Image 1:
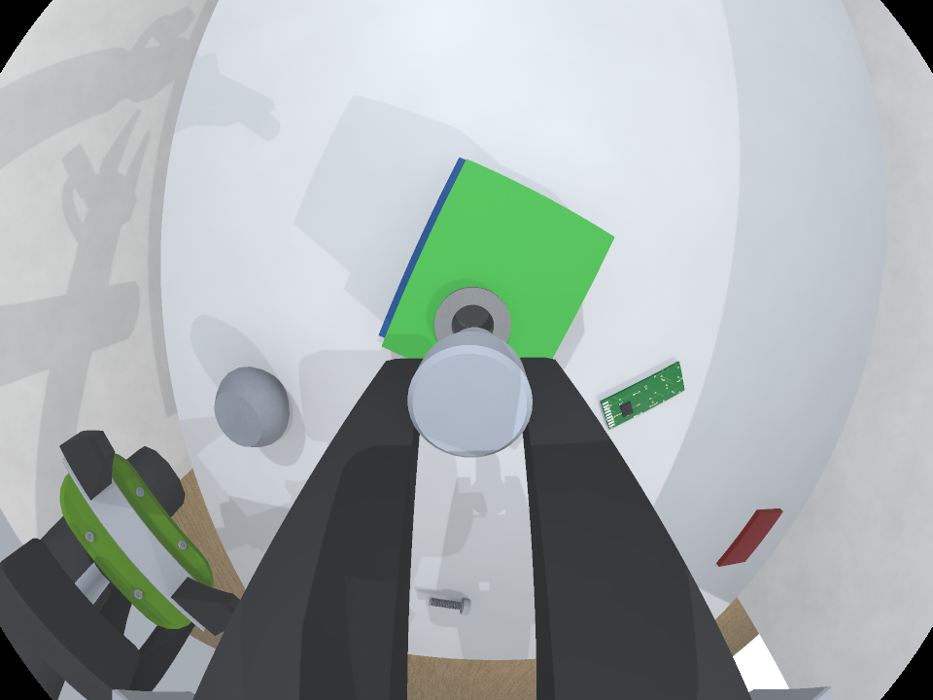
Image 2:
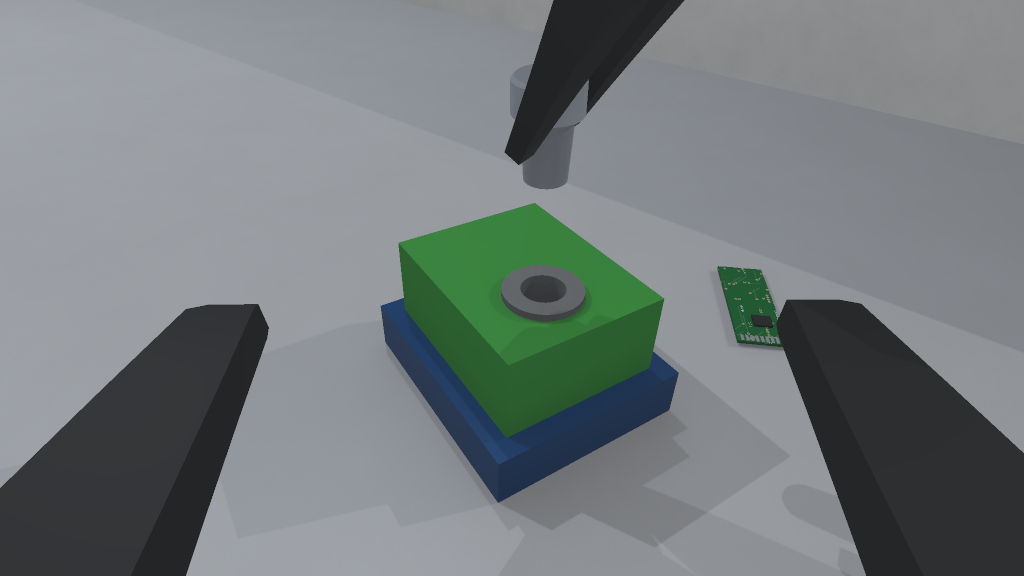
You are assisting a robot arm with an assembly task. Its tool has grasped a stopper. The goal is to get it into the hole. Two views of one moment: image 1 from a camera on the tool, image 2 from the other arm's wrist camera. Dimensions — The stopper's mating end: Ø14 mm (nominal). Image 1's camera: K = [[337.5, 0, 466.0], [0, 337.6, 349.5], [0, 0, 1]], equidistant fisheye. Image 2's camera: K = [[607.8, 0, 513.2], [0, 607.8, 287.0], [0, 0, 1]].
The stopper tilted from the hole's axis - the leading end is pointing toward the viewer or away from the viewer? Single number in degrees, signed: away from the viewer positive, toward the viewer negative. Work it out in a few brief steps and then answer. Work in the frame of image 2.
If it were straight, the stopper would be seen about 64° from end-on
It's seen about 62° from end-on
Its back end leans 64 - 62 = 2° toward the viewer, so its leading end points away from the viewer
Answer: 2
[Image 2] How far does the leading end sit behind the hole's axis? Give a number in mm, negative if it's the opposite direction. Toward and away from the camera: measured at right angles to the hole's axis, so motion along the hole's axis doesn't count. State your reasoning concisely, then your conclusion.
Image 2: leading end at (545, 178), hole at (543, 288)
Image 1: leading end at (474, 353), hole at (472, 325)
Let g be the gap along the axis, d the offset away from image 2's camera, and s the offset to the right in image 2
s ≈ -1.5 mm
In image 2 it looks 30.5 mm out along the axis: 0.81 g + 0.59 d = 30.5
In image 1 it looks 0.1 mm across the axis (right is positive): 0.9 d + 0.43 s = 0.1
Solving: g = 37.1 mm, d = 0.8 mm
Answer: 0.8
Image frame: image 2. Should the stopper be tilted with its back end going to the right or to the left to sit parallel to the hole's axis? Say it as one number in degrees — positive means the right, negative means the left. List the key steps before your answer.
Leading end at (545, 178)
10 mm back along its center line: (546, 144)
If it were straight, that would be at (547, 144)
The difference has a component of 0.7 px to the left
At about 3.76 px/mm, that's 0.7 / 3.76 = 0.2 mm
Its back end leans asin(0.2 / 10) = 1° that way, so its leading end points to the right
Answer: 1
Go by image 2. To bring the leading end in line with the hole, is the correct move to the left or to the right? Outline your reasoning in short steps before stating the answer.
Leading end at (545, 178), hole at (543, 288)
Gap along the axis ≈ 37.2 mm
Pushed straight in, it lands at (538, 286)
Its miss has a component of 4.7 px to the left
Scale that way ≈ 3.21 px/mm
Offset = 4.7 / 3.21 = 1.5 mm
Answer: Right
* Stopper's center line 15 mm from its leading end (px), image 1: (472, 376)
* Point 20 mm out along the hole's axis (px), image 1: (473, 341)
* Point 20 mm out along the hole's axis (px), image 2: (547, 233)
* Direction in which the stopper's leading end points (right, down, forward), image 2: [0.00, 0.78, 0.62]
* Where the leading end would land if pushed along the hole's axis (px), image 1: (472, 320)
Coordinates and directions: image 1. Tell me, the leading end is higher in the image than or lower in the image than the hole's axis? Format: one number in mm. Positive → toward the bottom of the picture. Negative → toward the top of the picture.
-1.7
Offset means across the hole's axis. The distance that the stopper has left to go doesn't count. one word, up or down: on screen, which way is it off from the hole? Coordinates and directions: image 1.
up
